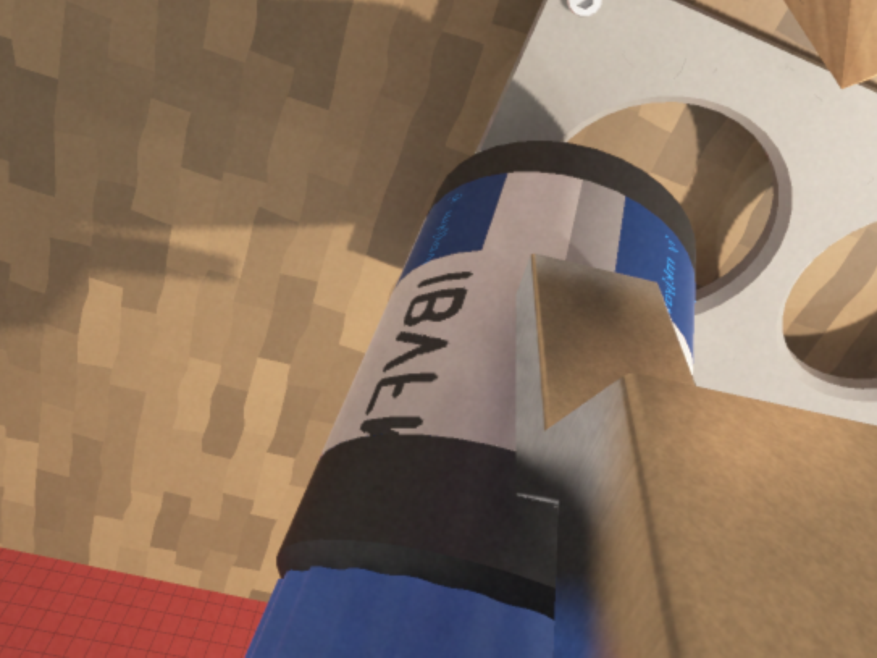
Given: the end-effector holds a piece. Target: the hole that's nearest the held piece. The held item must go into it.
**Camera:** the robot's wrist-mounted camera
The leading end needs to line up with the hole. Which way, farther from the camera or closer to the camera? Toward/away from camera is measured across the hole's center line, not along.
farther

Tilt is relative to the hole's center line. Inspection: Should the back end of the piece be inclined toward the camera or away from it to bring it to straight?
The back end should be inclined 11° toward the camera.

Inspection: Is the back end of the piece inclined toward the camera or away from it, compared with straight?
The back end is inclined 11° away from the camera.

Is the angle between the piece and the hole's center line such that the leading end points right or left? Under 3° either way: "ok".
right

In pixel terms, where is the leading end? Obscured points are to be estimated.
[561, 234]

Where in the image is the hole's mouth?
[656, 220]

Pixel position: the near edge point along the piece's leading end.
[527, 143]

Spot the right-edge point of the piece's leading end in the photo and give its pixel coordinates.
[683, 233]

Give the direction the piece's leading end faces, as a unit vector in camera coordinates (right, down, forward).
[0.22, -0.66, 0.72]

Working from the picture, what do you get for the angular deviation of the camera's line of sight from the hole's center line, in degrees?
35°

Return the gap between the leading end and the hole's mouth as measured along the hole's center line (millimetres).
13.2 mm

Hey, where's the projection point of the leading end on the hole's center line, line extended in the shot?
[669, 259]

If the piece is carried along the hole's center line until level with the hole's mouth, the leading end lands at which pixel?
[557, 197]

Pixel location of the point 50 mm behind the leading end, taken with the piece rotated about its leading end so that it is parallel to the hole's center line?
[587, 479]
